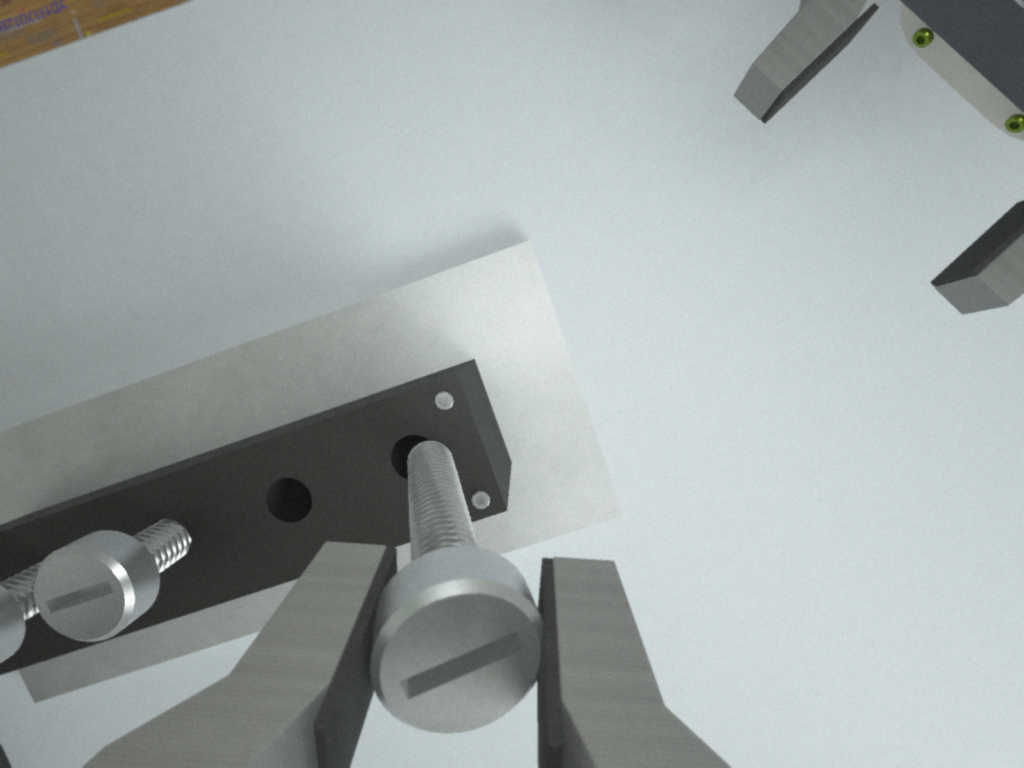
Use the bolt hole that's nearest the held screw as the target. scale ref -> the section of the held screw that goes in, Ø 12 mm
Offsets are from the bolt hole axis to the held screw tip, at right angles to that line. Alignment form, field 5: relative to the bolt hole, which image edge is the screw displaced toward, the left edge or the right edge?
Right edge
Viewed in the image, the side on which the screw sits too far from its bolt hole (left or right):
Right
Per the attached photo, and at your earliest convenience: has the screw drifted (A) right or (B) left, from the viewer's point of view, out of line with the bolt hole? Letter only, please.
A
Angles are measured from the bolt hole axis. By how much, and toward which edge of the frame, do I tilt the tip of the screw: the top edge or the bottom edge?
5° toward the bottom edge
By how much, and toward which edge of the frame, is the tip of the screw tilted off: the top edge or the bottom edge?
5° toward the top edge
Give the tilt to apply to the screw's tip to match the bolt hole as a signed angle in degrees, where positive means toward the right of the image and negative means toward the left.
+14°
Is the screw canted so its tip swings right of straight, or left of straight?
Left
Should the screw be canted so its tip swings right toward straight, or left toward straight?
Right
